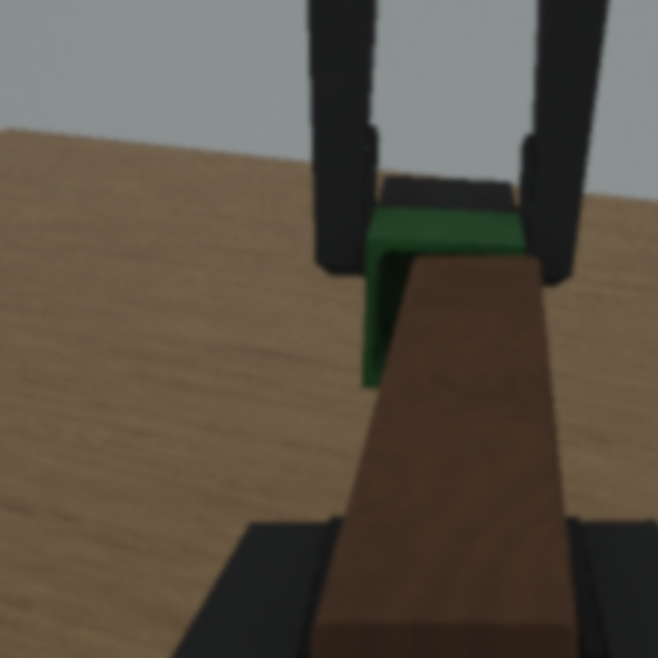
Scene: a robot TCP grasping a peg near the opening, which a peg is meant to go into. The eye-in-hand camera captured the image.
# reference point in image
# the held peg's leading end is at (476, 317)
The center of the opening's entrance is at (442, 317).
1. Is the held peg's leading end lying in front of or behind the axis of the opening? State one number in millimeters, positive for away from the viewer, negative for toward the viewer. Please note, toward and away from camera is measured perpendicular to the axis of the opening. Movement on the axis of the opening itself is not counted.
-2
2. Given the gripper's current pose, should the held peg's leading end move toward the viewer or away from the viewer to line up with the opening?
away
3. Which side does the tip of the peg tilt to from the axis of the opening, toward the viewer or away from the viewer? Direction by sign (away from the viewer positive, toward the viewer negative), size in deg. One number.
0.4
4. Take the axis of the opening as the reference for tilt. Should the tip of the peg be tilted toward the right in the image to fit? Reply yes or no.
no
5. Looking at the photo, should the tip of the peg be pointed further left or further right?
It should be pointed further left.
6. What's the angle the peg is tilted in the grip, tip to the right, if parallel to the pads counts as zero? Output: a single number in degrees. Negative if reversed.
2.0
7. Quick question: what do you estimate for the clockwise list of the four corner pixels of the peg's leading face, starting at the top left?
(412, 255), (540, 257), (538, 379), (413, 377)
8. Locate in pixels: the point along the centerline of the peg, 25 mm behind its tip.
(471, 382)
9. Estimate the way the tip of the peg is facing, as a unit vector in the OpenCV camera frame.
[0.00, -0.19, 0.98]
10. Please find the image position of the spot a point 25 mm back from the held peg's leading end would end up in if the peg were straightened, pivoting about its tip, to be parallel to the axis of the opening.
(479, 384)
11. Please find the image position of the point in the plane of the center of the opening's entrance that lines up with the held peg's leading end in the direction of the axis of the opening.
(475, 302)
